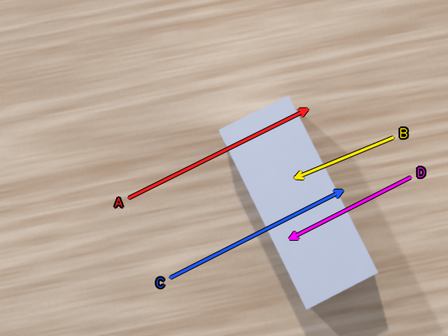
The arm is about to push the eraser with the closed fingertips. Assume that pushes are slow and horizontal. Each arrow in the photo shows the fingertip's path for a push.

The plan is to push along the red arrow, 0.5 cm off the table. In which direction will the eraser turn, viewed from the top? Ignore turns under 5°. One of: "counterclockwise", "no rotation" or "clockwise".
clockwise
